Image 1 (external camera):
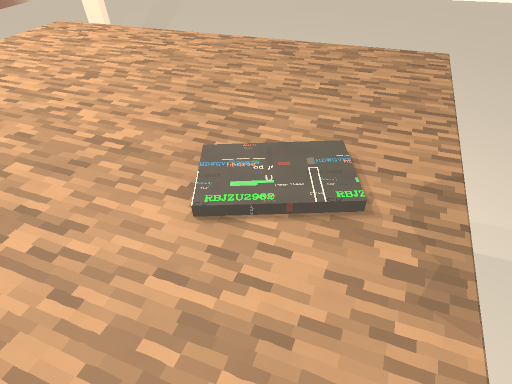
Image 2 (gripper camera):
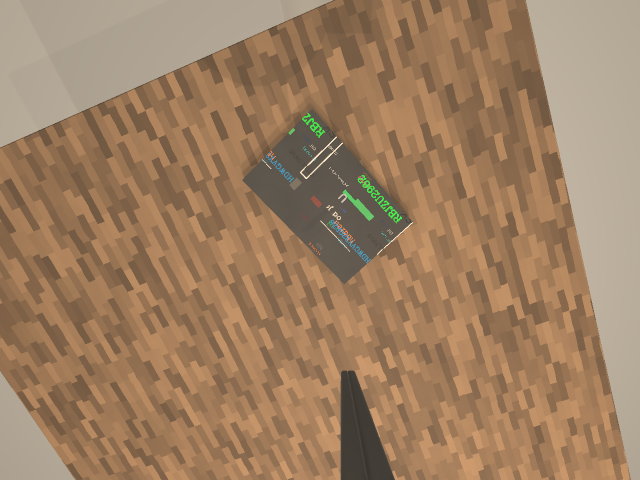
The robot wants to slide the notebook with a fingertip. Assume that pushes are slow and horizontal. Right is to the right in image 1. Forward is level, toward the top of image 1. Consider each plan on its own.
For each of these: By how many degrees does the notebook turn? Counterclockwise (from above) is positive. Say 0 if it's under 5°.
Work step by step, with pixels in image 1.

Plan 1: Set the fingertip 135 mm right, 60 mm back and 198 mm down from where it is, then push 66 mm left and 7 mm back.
Center of mass: [275, 174]
Path: [376, 187] to [307, 194]
Looking along the push, its line passes 30 mm left of the center of mass.
Pushing on the left turns it clockwise.
Answer: -14

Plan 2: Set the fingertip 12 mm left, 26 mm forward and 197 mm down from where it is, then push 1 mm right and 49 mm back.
Center of mass: [275, 174]
Path: [227, 142] to [224, 167]
Looking along the push, its line passes 51 mm right of the center of mass.
Pushing on the right turns it counterclockwise.
Answer: 17

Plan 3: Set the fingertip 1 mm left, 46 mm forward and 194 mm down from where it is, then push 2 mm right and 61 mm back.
Center of mass: [275, 174]
Path: [237, 130] to [236, 159]
Looking along the push, its line passes 39 mm right of the center of mass.
Pushing on the right turns it counterclockwise.
Answer: 13

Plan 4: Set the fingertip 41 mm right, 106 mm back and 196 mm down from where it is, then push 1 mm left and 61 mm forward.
Center of mass: [275, 174]
Path: [279, 223] to [275, 178]
The line of the push goes through the center of mass.
That leaves almost no lever to turn it.
Answer: 0

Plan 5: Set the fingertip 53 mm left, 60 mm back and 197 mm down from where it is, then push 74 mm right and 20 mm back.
Center of mass: [275, 174]
Path: [178, 191] to [255, 203]
Looking along the push, its line passes 44 mm right of the center of mass.
Pushing on the right turns it counterclockwise.
Answer: 23

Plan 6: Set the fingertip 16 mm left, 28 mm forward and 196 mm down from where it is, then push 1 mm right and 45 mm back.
Center of mass: [275, 174]
Path: [224, 140] to [221, 162]
Looking along the push, its line passes 55 mm right of the center of mass.
Pushing on the right turns it counterclockwise.
Answer: 14

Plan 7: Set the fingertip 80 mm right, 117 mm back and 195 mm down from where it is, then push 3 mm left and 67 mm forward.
Center of mass: [275, 174]
Path: [329, 231] to [314, 180]
Looking along the push, its line passes 36 mm right of the center of mass.
Pushing on the right turns it counterclockwise.
Answer: 19
